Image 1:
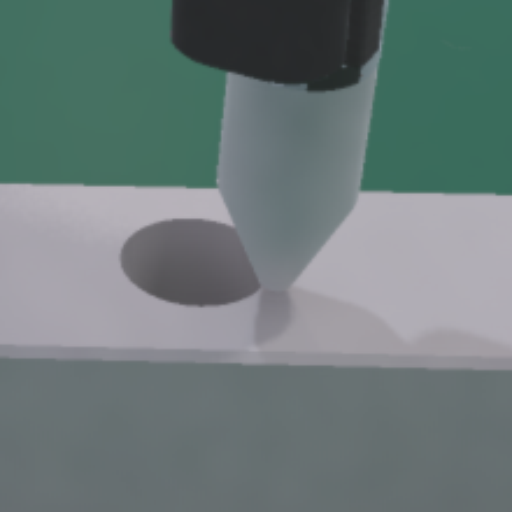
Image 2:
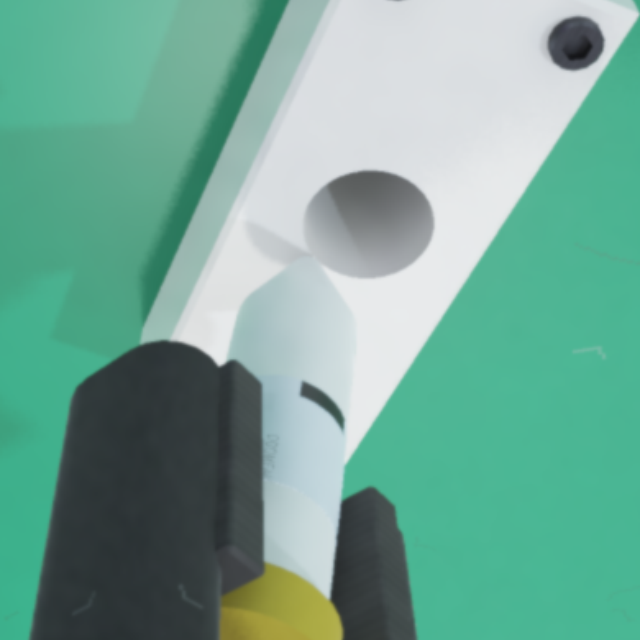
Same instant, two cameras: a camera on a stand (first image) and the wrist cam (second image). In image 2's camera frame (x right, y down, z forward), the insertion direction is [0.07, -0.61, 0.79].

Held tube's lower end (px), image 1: (275, 280)
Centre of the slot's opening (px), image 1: (195, 261)
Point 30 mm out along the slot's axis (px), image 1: (211, 39)
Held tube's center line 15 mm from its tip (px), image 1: (288, 178)
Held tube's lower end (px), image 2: (307, 268)
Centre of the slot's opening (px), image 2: (368, 226)
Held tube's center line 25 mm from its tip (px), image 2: (286, 384)
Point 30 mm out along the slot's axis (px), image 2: (377, 373)
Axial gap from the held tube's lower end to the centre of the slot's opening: 1.2 mm
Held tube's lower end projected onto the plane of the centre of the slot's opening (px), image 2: (307, 262)
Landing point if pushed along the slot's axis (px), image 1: (274, 288)
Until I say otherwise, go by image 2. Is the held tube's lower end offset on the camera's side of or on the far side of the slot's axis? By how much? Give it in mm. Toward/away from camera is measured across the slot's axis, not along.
5.8 mm to the far side
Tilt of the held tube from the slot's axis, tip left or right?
Right
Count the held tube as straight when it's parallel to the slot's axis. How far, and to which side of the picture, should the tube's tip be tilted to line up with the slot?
5° to the left
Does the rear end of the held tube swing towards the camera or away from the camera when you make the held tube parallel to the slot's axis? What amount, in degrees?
2° away
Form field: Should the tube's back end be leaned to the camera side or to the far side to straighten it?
The back end should be leaned 2° to the far side.
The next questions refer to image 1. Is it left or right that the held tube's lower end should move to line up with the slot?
Left
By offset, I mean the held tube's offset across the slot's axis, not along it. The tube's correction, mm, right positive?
-9.4 mm
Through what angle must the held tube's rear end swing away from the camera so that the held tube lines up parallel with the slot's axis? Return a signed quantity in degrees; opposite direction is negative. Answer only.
6
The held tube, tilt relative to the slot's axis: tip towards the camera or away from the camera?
Away
